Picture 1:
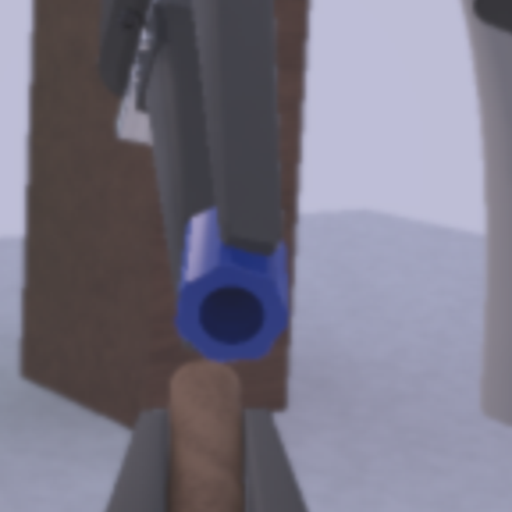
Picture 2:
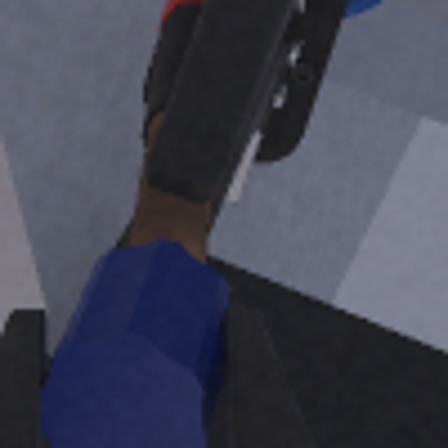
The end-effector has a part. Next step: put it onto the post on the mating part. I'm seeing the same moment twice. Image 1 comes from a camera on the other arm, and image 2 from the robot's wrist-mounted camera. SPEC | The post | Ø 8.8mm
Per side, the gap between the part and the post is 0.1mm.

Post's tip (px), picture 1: [205, 388]
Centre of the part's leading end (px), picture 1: [231, 315]
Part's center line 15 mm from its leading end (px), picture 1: [233, 266]
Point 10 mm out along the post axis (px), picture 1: [204, 342]
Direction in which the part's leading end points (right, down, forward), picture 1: [-0.03, 0.38, -0.93]
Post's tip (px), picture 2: [165, 264]
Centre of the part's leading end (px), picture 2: [156, 311]
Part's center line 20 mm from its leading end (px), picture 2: [123, 407]
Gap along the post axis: 17.5 mm
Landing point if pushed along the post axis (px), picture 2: [166, 232]
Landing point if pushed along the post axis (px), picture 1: [234, 394]

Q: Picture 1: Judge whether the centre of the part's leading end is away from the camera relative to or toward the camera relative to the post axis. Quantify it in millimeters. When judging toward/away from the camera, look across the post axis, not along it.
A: Away, 1.0 mm

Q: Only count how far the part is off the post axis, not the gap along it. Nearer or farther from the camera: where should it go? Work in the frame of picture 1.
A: nearer

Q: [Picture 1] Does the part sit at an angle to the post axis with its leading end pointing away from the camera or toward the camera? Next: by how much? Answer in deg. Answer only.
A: Toward, 6 deg

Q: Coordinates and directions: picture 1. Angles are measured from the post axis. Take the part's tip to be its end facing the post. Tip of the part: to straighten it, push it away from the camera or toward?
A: Away

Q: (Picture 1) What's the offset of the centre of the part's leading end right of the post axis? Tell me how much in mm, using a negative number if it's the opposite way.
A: 3.7

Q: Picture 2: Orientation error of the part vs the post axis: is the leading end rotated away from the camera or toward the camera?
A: Away
